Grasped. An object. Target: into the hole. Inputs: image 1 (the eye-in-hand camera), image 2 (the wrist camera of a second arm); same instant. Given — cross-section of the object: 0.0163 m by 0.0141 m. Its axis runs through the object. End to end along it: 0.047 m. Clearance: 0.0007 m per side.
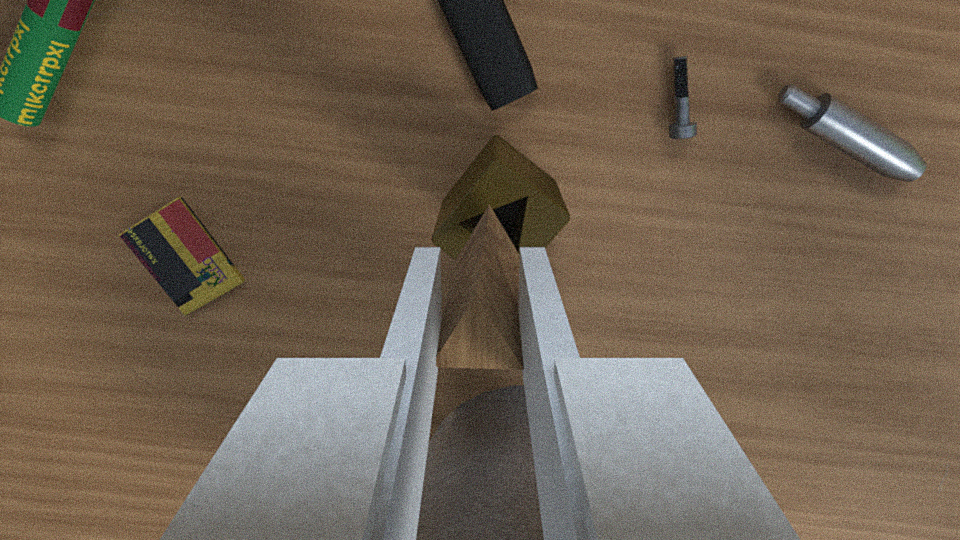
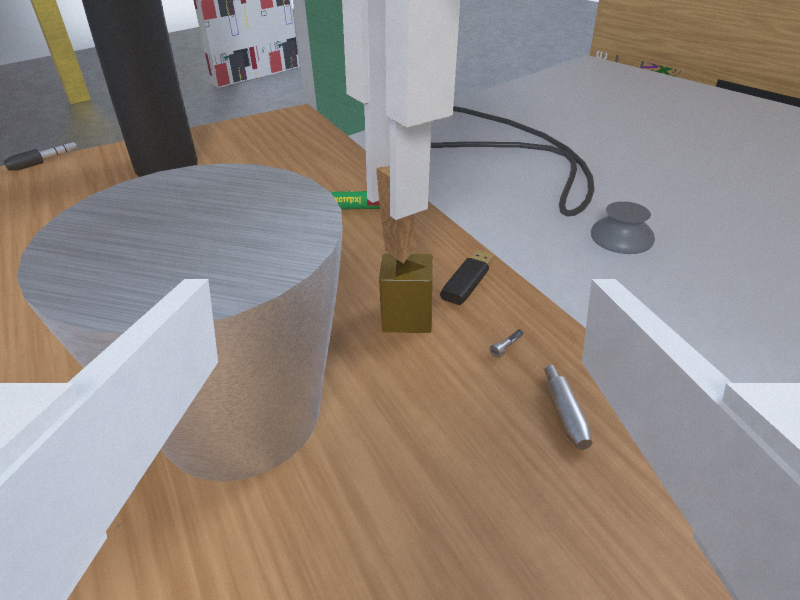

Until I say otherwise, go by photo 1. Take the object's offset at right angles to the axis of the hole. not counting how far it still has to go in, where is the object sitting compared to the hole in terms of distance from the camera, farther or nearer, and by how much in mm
farther, 1.0 mm
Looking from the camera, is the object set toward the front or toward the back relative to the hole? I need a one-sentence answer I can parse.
It is set toward the back.
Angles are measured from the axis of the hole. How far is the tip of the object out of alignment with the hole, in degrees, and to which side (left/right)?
2 degrees, right
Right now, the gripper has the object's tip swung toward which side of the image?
Right
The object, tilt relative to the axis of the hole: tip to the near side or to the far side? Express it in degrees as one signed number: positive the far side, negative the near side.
-3
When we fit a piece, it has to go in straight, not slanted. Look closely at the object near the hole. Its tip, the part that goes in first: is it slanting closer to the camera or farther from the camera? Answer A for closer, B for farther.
A
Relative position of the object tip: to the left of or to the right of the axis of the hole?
left
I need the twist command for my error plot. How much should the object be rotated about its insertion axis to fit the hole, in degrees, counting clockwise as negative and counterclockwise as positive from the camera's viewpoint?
-38°
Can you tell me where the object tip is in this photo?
[489, 242]
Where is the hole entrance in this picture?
[500, 229]
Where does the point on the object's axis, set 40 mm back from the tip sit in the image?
[479, 325]
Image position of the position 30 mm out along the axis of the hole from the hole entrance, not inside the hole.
[502, 273]
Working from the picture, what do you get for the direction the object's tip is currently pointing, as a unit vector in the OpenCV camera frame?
[0.06, -0.41, 0.91]
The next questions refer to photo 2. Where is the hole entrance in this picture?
[406, 266]
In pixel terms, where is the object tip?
[401, 253]
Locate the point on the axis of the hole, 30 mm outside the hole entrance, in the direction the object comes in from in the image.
[405, 216]
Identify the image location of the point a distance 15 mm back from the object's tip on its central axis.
[398, 228]
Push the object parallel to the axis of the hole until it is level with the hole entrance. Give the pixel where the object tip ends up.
[401, 264]
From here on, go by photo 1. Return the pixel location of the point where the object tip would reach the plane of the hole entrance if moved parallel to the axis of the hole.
[489, 233]
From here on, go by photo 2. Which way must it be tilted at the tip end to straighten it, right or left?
left
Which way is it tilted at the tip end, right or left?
right
